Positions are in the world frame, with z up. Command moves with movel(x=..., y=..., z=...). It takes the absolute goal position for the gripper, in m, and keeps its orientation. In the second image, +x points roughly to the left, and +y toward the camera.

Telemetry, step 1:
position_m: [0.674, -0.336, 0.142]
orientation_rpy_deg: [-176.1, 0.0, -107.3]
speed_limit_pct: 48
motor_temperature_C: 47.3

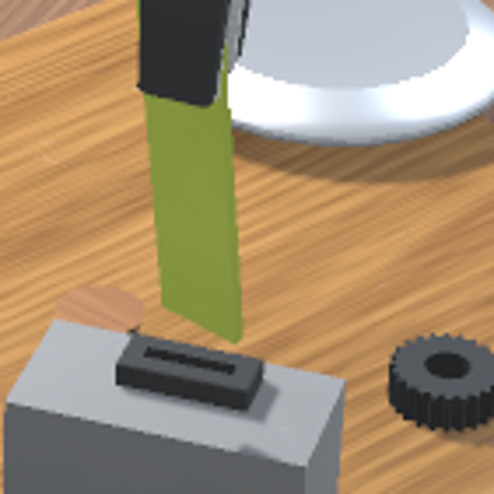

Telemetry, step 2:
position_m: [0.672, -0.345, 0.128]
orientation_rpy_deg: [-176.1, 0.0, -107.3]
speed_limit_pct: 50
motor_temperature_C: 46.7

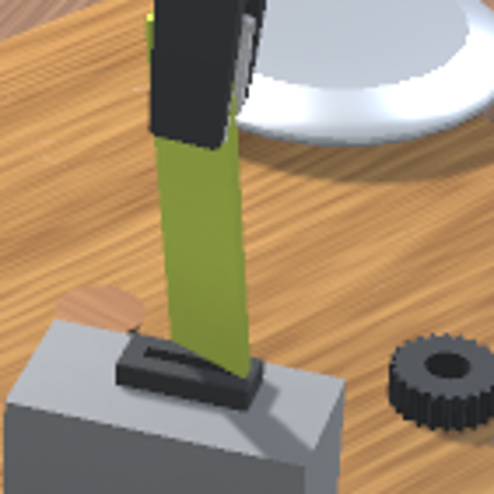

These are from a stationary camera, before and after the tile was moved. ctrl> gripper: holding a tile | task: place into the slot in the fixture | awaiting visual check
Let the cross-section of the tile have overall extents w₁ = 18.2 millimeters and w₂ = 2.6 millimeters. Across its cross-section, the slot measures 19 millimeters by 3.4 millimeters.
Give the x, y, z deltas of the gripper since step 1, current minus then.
[-0.002, -0.009, -0.014]

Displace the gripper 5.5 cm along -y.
movel(x=0.672, y=-0.400, z=0.128)

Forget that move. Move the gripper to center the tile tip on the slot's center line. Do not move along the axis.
movel(x=0.676, y=-0.346, z=0.128)

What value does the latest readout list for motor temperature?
46.7 C
